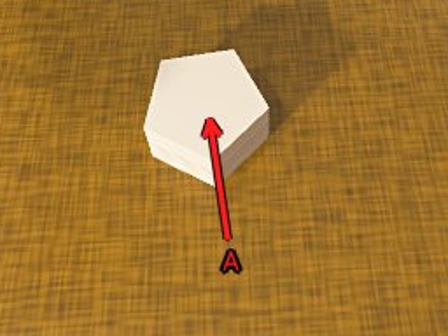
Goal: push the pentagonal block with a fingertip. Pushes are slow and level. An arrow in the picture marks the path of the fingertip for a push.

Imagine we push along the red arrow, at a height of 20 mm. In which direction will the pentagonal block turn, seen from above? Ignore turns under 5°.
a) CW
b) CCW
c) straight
c

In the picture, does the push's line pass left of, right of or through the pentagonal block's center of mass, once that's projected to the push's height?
Through it

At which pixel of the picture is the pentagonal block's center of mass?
(206, 115)

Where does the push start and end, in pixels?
From (227, 237) to (209, 120)
